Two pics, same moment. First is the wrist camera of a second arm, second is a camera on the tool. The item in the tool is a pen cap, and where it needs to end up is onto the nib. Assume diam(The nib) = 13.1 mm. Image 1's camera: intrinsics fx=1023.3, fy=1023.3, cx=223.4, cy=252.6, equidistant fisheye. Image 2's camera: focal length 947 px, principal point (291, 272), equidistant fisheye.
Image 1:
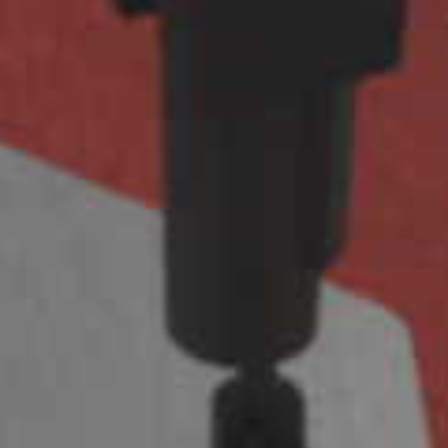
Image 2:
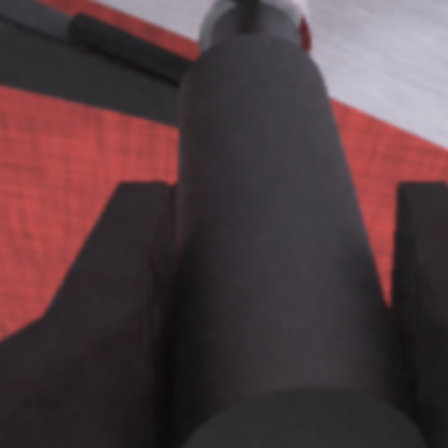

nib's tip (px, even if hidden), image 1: (257, 352)
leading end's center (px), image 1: (241, 325)
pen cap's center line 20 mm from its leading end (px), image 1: (244, 167)
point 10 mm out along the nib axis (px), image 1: (256, 285)
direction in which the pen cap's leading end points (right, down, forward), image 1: [-0.01, 0.86, 0.52]
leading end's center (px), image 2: (253, 101)
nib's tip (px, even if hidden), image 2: (253, 100)
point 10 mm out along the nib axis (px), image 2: (253, 133)
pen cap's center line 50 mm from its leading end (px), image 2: (292, 403)
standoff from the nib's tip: 4.9 mm
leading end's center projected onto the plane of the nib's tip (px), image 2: (253, 85)
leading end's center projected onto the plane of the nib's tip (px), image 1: (242, 356)
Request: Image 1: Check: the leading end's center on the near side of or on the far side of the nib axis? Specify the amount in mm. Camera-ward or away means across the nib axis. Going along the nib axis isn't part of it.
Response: near side, 0.8 mm
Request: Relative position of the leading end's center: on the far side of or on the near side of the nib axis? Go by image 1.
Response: near side
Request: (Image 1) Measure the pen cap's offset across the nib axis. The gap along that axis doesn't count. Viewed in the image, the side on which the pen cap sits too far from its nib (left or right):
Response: Left
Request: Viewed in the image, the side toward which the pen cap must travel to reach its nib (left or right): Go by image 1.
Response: Right
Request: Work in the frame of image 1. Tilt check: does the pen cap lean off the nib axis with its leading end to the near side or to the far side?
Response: near side
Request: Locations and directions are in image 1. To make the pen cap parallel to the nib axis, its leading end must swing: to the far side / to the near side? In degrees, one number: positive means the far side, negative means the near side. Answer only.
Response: 5
